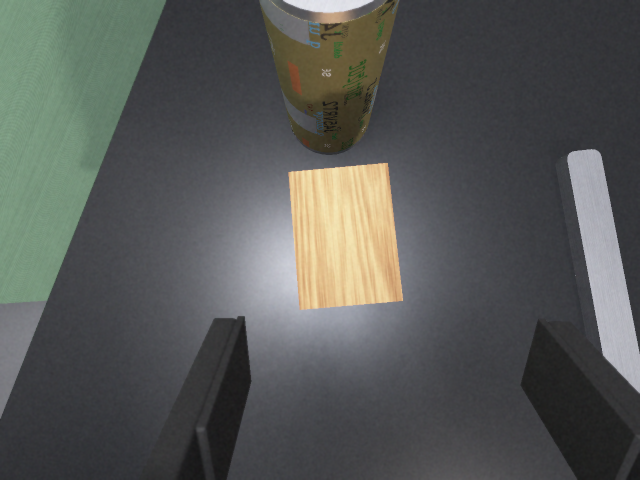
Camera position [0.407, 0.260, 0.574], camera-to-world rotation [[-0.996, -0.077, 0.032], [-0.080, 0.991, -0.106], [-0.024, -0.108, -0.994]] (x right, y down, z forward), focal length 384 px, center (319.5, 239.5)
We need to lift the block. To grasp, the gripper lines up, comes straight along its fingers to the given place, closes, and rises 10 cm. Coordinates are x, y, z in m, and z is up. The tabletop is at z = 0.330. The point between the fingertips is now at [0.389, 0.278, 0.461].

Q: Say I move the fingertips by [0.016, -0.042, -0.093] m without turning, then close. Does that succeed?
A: Yes

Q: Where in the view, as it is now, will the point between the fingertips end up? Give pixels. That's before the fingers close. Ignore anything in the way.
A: [335, 237]

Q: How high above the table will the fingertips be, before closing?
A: 0.038 m
